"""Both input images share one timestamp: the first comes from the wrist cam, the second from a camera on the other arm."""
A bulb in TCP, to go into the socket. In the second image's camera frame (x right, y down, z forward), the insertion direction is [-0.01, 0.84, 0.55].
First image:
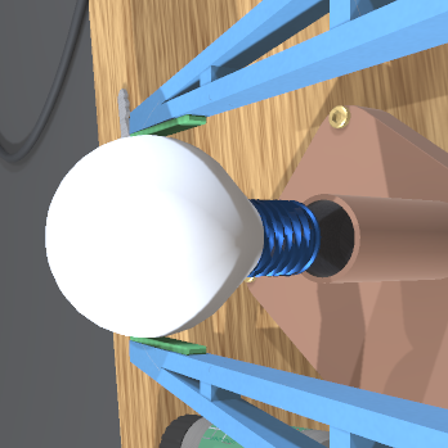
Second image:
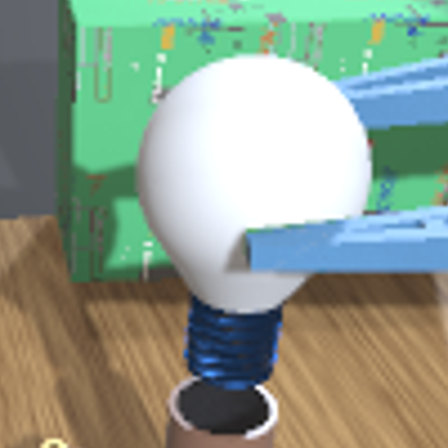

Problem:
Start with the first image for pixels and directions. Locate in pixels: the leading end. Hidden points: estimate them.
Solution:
(292, 238)
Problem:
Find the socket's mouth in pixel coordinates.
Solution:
(321, 238)
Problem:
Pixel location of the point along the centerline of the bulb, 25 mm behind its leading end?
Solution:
(204, 237)
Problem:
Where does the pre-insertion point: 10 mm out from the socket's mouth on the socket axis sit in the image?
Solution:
(290, 238)
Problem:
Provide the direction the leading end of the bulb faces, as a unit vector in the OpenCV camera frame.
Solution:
[0.87, 0.00, 0.49]
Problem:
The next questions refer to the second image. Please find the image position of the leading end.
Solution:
(229, 364)
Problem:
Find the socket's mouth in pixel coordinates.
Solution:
(223, 405)
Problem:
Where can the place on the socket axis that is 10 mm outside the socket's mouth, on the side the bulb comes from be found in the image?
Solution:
(228, 362)
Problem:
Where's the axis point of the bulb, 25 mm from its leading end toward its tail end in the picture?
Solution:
(242, 247)
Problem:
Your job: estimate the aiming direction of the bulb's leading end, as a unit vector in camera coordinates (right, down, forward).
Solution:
[-0.01, 0.83, 0.55]
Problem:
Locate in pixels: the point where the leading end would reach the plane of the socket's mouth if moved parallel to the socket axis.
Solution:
(224, 405)
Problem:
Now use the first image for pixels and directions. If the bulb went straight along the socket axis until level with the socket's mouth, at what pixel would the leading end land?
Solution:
(322, 238)
